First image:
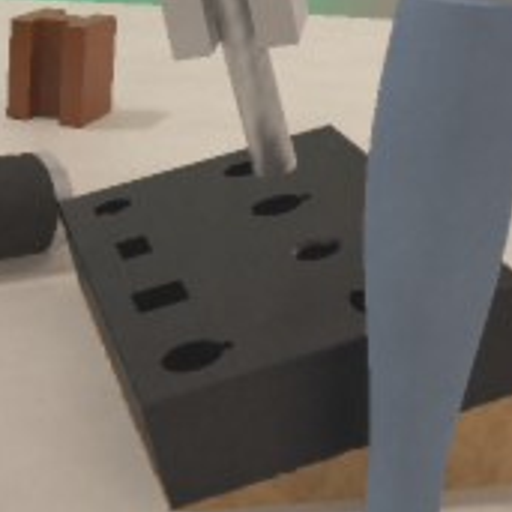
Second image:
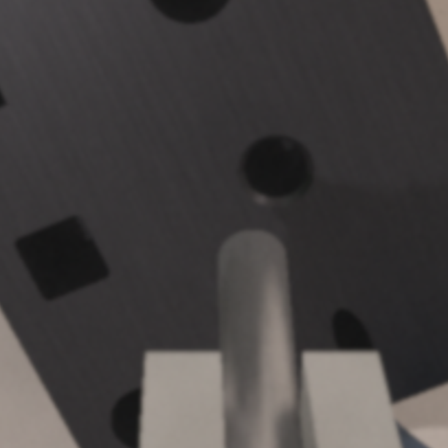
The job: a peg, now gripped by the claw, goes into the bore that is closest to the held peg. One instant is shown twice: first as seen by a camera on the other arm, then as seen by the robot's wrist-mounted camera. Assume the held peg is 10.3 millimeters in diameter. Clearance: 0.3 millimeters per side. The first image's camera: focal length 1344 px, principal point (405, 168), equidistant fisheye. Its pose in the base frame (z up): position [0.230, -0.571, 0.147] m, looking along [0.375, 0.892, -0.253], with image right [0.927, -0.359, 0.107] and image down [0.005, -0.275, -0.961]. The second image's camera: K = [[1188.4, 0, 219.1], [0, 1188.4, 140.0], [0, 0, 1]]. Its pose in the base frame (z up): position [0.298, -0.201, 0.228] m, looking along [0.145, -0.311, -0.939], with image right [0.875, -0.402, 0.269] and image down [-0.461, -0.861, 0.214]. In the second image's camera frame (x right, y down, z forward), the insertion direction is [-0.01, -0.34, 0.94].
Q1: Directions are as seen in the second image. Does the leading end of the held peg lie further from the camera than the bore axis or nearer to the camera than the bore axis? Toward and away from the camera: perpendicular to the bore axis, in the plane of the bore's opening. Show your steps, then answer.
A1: The second image: tip at (251, 253), bore at (276, 171)
The first image: tip at (276, 170), bore at (316, 248)
Let g be the gap along the axis, d the offset away from the second image's camera, and s the offset to the right in the second image
s ≈ -5.3 mm
In the second image it looks 11.9 mm out along the axis: 0.36 g + 0.93 d + 0.03 s = 11.9
In the first image it looks 20.1 mm out along the axis: 0.92 g - 0.39 d - 0.03 s = 20.1
Solving: g = 23.3 mm, d = 3.9 mm
Answer: further
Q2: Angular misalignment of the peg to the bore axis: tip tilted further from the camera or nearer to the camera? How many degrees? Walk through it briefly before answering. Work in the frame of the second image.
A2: If it were straight, the peg would be seen about 25° from end-on
It's seen about 36° from end-on
Its back end leans 36 - 25 = 11° further from the camera, so its tip points nearer to the camera
Answer: nearer, 11 degrees
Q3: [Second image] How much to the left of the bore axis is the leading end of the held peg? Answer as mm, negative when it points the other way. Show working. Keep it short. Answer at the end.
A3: Tip at (251, 253), bore at (276, 171)
Gap along the axis ≈ 23.4 mm
Pushed straight in, it lands at (247, 194)
Its miss has a component of 31.0 px to the left
Scale that way ≈ 5.85 px/mm
Offset = 31.0 / 5.85 = 5.3 mm
Answer: 5.3
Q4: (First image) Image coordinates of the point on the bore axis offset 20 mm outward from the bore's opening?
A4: (301, 174)
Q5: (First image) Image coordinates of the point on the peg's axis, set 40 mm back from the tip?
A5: (238, 21)
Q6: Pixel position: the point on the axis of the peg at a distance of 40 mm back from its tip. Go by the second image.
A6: (261, 443)
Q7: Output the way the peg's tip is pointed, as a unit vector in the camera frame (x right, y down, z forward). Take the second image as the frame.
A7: [-0.01, -0.51, 0.86]
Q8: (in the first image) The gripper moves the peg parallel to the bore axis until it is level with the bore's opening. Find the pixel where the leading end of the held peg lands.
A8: (295, 258)
